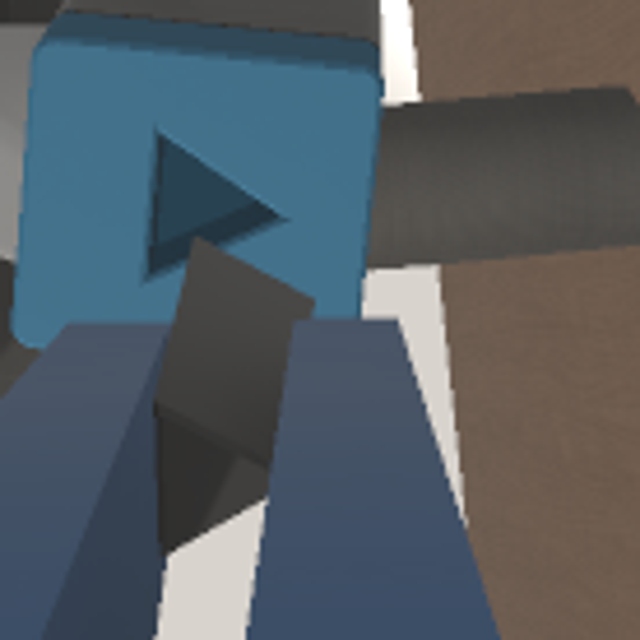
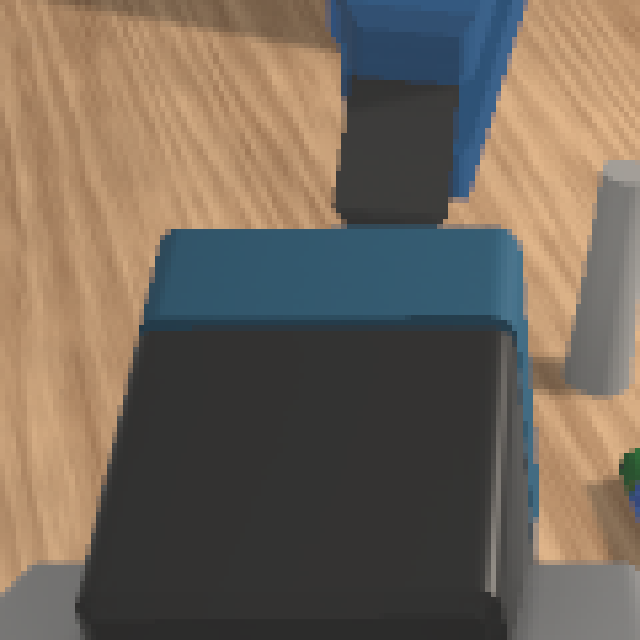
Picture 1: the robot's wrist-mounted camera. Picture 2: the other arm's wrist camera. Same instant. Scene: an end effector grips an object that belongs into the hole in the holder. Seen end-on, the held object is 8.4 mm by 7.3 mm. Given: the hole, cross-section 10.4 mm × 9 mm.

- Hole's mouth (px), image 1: (195, 209)
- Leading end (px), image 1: (236, 298)
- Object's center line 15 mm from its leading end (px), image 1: (221, 384)
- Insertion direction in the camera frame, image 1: [0.00, -0.18, 0.98]
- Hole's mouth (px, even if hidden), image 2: (361, 369)
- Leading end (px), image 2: (389, 240)
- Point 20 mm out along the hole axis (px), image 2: (384, 181)
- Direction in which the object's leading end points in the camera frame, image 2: [0.02, 0.77, -0.63]
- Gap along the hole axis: 17.9 mm
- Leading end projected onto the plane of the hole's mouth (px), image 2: (369, 410)
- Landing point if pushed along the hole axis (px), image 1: (250, 216)
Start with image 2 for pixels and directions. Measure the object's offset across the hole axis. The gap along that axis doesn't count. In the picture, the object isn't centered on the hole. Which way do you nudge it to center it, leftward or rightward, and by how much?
Leftward, 0.9 mm
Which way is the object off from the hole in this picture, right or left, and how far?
Right, 0.9 mm
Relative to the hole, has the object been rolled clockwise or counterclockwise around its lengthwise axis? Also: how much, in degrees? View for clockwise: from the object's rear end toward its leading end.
6.6° counterclockwise
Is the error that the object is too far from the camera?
Yes
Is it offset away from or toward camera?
Away
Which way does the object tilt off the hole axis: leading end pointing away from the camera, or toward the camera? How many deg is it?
0.0°
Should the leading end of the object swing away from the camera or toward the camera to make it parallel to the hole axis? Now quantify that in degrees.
0.0°
